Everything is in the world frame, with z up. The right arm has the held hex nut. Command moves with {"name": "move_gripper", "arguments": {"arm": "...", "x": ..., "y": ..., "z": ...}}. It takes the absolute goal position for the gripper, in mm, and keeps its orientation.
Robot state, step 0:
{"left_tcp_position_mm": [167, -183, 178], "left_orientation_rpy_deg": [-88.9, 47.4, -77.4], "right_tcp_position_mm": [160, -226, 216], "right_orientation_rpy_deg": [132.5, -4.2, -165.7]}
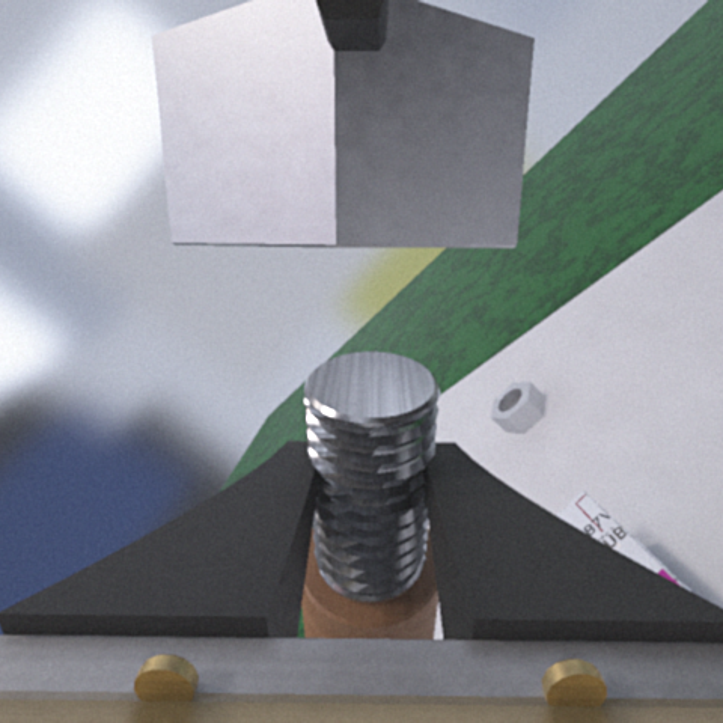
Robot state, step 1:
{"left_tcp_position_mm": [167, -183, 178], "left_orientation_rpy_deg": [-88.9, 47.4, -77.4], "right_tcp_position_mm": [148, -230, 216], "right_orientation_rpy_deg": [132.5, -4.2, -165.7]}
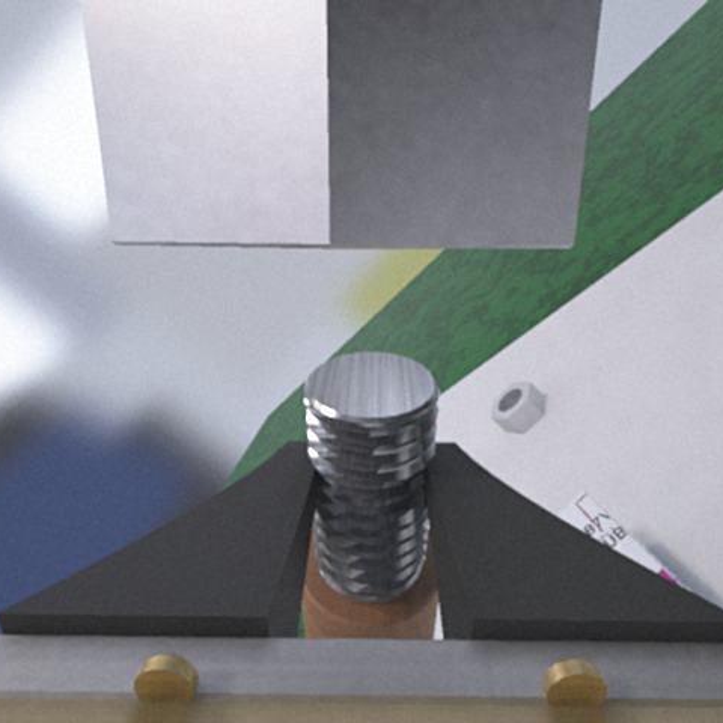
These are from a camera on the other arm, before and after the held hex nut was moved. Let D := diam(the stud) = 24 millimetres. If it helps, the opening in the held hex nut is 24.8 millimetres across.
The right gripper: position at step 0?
[160, -226, 216]
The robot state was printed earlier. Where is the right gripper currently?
[148, -230, 216]
